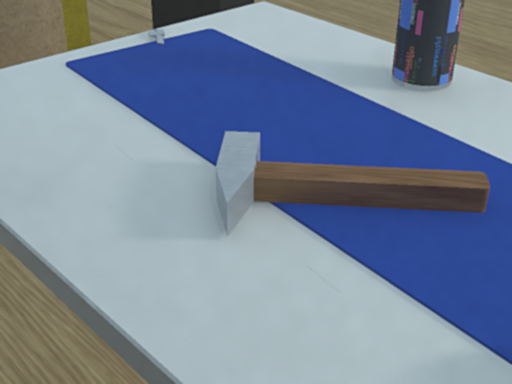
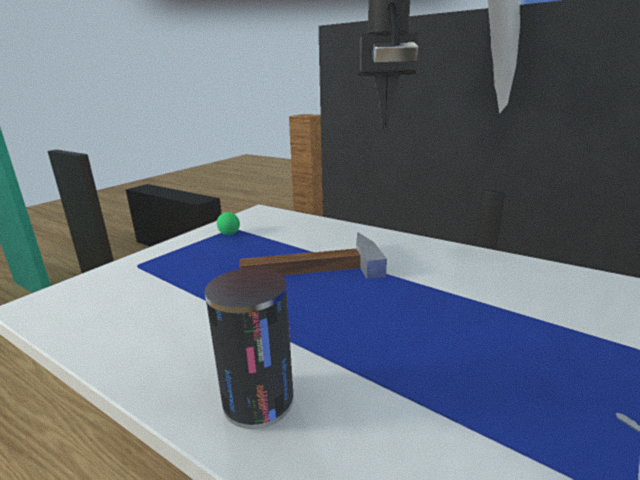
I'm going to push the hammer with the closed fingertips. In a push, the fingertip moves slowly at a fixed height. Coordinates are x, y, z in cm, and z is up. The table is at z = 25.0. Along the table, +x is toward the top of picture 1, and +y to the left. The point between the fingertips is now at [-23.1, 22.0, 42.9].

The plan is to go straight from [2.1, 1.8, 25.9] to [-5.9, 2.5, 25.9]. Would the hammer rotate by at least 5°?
Yes.
